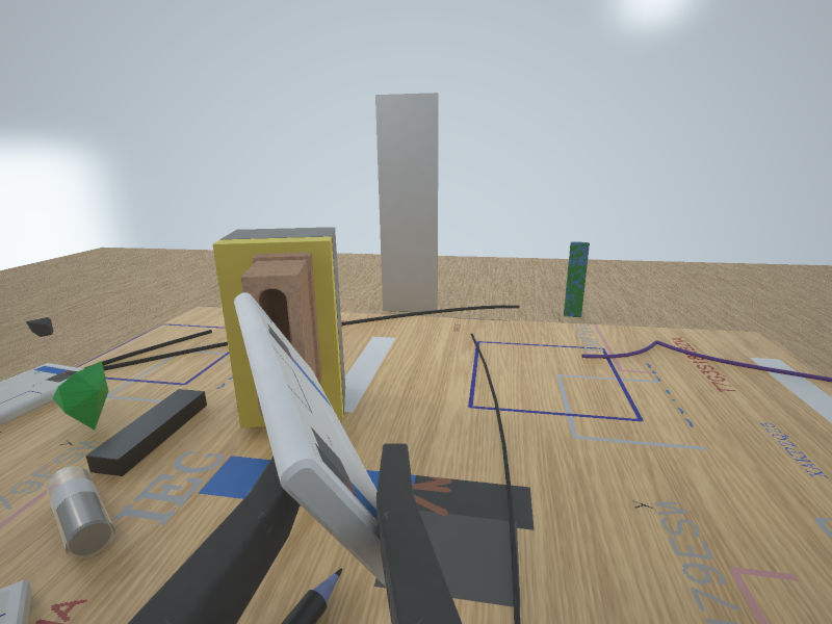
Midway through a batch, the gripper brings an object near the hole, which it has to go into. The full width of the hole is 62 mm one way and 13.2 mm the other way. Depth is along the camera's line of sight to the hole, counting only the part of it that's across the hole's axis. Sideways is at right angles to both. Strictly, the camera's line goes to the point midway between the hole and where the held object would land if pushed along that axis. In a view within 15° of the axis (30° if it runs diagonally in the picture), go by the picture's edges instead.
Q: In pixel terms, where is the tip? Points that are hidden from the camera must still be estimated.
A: x=275, y=339

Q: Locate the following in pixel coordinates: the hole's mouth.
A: x=278, y=348

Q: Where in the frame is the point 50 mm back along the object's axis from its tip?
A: x=294, y=383

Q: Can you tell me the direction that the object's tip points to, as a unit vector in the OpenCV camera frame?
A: [-0.41, -0.30, 0.86]

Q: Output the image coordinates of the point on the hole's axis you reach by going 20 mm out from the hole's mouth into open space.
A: x=270, y=365

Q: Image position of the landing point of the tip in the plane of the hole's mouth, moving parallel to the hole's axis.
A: x=277, y=335

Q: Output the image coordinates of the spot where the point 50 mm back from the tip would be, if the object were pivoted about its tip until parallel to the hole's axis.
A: x=253, y=387

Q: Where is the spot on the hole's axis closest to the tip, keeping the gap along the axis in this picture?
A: x=276, y=352

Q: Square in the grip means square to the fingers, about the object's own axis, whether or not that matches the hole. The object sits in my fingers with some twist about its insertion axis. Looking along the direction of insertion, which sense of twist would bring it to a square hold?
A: Clockwise

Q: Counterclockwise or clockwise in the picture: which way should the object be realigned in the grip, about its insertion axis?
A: clockwise

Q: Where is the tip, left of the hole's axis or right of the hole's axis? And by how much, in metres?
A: Left, 0.0027 m

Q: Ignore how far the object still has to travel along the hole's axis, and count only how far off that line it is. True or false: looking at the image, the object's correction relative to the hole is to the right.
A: True

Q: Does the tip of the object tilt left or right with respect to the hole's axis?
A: Left

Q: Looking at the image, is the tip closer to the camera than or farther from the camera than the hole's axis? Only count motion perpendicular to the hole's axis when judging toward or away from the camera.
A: Closer

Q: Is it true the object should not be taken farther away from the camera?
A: No

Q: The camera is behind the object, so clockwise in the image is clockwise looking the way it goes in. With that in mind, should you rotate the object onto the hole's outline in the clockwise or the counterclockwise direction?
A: Rotate it in the clockwise direction.
